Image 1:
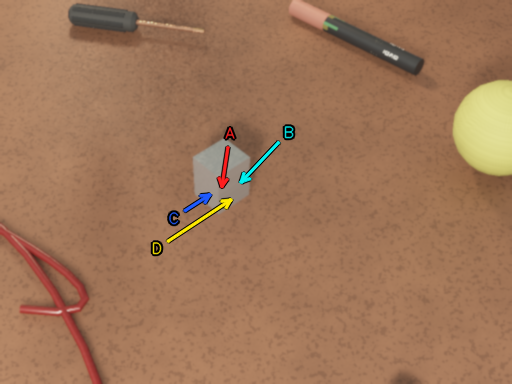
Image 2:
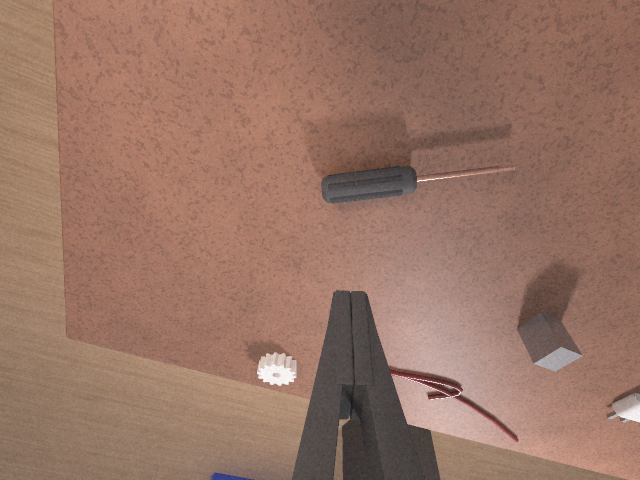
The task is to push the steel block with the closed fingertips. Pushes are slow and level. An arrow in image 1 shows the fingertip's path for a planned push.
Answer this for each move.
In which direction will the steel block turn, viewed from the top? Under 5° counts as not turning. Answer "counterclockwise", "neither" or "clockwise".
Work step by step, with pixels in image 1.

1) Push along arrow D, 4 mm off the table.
Center of mass: [221, 176]
Path: [168, 241] to [230, 200]
Looking along the push, its line passes 12 mm right of the center of mass.
Pushing on the right turns it counterclockwise.
Answer: counterclockwise
